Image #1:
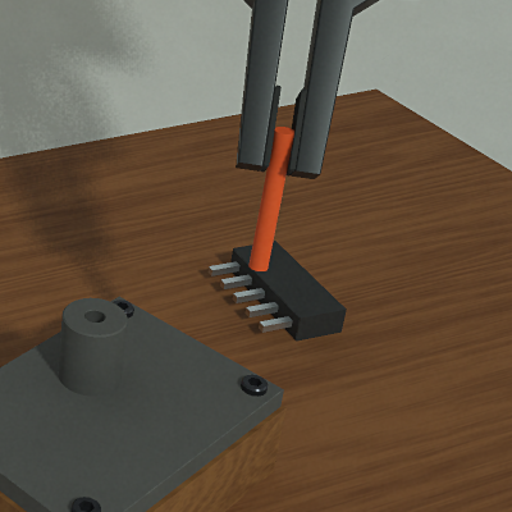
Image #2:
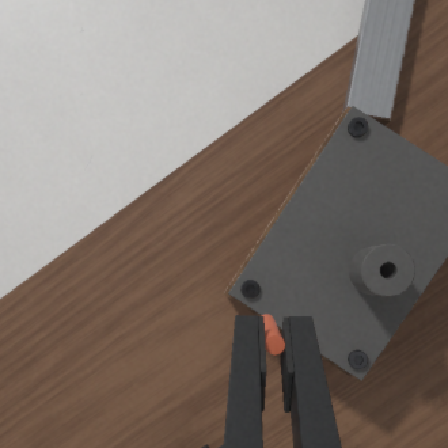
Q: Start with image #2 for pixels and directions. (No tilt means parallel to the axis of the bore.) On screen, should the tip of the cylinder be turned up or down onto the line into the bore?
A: down
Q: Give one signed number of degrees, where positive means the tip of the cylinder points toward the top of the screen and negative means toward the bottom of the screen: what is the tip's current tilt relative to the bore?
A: 4
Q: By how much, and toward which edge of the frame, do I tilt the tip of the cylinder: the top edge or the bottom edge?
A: 4° toward the bottom edge
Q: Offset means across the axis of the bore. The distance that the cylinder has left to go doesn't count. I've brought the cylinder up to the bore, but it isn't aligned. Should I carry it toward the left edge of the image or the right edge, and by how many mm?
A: The right edge, 38.5 mm
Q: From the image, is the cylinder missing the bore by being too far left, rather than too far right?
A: Yes
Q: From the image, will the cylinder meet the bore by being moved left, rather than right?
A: No
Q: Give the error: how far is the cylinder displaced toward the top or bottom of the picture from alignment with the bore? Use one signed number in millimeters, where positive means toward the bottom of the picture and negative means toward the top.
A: +15.3 mm
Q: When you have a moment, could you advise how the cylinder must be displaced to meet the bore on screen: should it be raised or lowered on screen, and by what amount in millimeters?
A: Raised, 15.3 mm
